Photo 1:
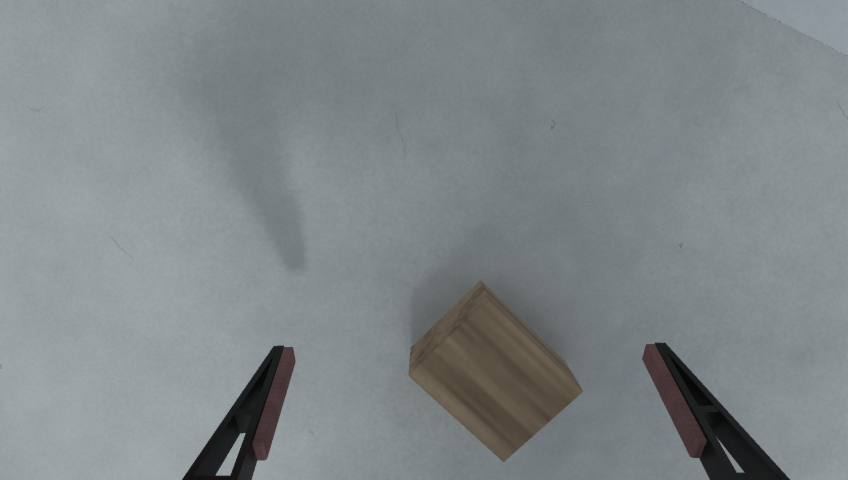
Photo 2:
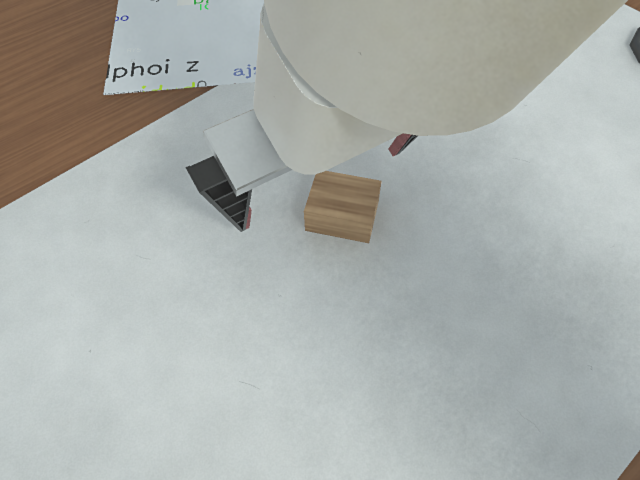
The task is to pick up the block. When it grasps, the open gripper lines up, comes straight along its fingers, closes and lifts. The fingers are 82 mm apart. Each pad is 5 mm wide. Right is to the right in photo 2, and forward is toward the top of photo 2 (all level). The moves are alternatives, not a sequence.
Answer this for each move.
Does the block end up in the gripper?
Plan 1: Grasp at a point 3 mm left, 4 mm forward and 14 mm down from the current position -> No.
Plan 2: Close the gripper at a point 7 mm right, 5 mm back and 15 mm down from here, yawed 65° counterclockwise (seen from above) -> Yes.
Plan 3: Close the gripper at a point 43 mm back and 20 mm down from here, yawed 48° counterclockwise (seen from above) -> No.
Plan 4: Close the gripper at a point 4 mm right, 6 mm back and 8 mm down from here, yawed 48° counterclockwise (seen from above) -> Yes.
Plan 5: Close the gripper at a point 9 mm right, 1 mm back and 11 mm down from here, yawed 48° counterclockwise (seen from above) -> Yes.
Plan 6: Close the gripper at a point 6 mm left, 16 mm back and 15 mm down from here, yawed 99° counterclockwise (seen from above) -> No.
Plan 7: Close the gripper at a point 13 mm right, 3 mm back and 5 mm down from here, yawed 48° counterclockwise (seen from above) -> Yes.
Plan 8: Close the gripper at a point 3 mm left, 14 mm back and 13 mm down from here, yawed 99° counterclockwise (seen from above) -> No.
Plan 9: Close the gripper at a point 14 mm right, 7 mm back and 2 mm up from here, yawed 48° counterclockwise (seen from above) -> No.
